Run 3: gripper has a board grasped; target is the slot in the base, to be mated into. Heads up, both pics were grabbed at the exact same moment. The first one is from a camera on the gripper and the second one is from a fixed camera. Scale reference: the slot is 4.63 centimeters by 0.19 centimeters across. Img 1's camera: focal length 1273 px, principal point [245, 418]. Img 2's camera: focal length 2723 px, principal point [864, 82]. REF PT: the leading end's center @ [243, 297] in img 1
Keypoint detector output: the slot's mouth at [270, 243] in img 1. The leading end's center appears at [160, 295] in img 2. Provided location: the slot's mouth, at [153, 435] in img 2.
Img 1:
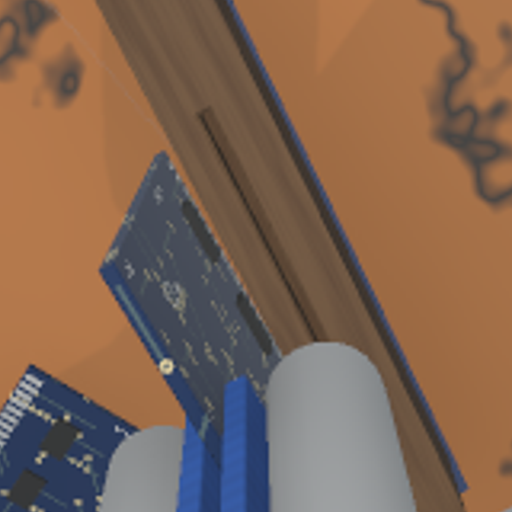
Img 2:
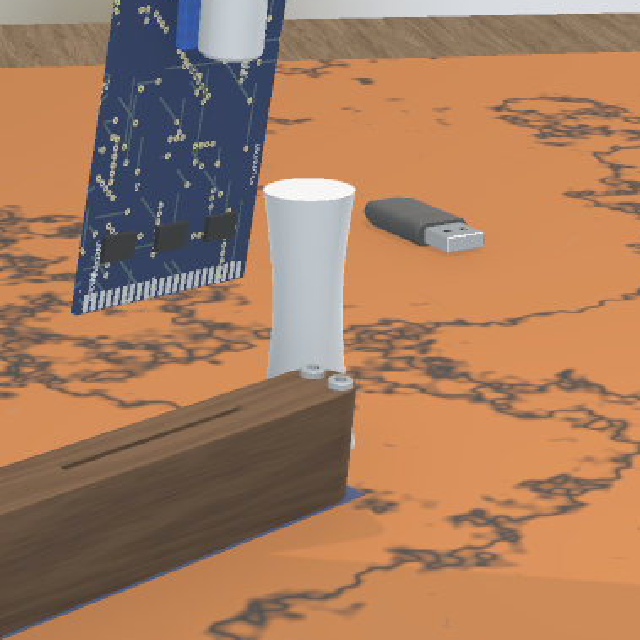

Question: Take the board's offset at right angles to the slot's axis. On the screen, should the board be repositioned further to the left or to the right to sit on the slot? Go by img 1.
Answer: It should be repositioned further to the right.
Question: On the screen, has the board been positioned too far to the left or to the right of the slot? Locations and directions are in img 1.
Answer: It has been positioned too far to the left.
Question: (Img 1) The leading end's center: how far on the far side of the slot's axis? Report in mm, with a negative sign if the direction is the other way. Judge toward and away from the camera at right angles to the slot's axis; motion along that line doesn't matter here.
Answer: -0.7
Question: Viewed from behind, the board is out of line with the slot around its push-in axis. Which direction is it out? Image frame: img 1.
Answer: Counterclockwise
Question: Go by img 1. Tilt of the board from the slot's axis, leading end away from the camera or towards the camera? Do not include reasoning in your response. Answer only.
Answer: away
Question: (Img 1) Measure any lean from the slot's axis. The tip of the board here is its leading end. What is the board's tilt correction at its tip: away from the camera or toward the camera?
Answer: The tip needs 4° toward the camera.
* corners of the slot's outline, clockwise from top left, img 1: [199, 117], [210, 111], [336, 360], [326, 365]
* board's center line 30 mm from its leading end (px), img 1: [240, 362]
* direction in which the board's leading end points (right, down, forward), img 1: [0.01, -0.35, 0.94]
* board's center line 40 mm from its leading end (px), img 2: [189, 99]
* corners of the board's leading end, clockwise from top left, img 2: [71, 313], [236, 275], [242, 278], [78, 315]
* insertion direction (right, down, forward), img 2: [-0.14, 0.96, 0.26]
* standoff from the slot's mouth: 27.8 mm
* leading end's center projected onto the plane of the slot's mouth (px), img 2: [150, 426]
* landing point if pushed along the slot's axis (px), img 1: [243, 240]
